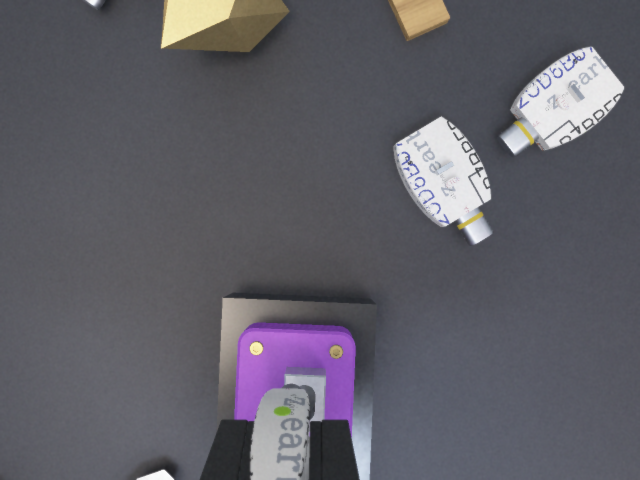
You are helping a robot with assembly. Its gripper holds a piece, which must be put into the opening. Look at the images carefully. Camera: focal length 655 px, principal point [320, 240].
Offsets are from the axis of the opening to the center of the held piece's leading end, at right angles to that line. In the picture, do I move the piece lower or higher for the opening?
Move it lower in the picture.
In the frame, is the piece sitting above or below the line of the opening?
Above
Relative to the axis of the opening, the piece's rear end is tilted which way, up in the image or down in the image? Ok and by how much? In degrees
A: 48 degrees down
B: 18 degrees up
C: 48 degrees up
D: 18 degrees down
D
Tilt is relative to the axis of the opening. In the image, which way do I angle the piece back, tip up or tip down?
Tip down
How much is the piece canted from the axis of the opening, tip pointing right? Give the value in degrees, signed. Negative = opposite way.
1
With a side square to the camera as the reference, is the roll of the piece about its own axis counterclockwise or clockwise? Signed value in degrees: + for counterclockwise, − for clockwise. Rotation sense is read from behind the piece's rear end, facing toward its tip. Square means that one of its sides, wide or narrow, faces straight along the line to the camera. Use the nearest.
7
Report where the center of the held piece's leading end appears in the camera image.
[291, 401]
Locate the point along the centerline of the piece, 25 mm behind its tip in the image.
[283, 469]
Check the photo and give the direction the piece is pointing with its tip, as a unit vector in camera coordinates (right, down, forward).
[0.02, -0.29, 0.96]
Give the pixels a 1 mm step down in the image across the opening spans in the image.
3.8
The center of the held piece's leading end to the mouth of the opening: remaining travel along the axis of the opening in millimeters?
Hard to tell from nearly end-on: about 14 to 33 mm. A look from the side would settle it.
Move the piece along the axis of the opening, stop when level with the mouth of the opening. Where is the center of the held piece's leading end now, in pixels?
[294, 380]
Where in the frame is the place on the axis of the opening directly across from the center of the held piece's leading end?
[302, 427]
